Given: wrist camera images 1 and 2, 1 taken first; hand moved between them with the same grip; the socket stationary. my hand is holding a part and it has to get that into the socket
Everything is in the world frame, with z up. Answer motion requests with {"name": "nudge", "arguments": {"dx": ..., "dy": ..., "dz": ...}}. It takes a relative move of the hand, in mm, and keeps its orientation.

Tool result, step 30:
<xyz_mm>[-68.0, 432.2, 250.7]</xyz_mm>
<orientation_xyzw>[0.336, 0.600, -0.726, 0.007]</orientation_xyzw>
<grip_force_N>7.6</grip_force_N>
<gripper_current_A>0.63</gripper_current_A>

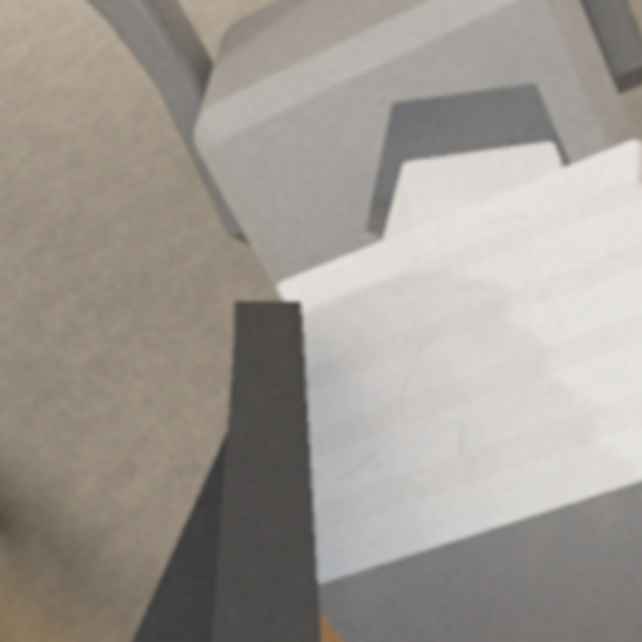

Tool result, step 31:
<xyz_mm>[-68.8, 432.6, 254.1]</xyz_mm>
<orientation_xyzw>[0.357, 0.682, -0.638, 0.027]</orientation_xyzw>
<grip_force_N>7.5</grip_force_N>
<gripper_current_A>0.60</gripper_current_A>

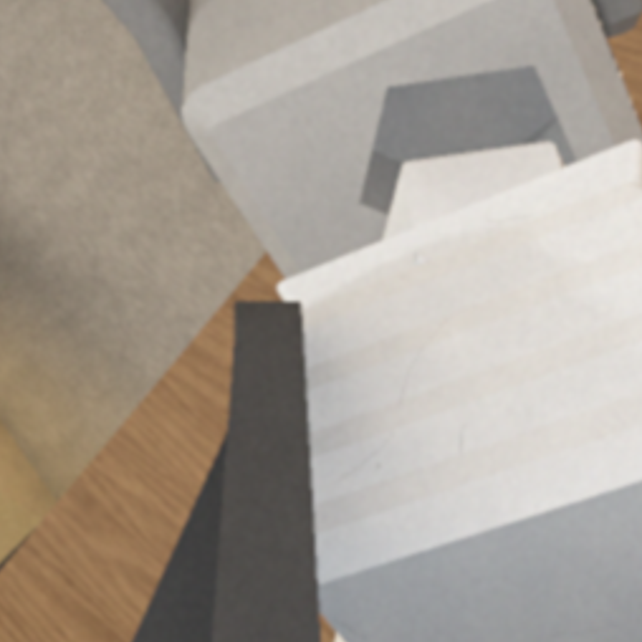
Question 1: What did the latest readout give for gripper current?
0.60 A
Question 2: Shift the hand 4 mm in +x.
{"name": "nudge", "arguments": {"dx": 4.0, "dy": 0.0, "dz": 0.0}}
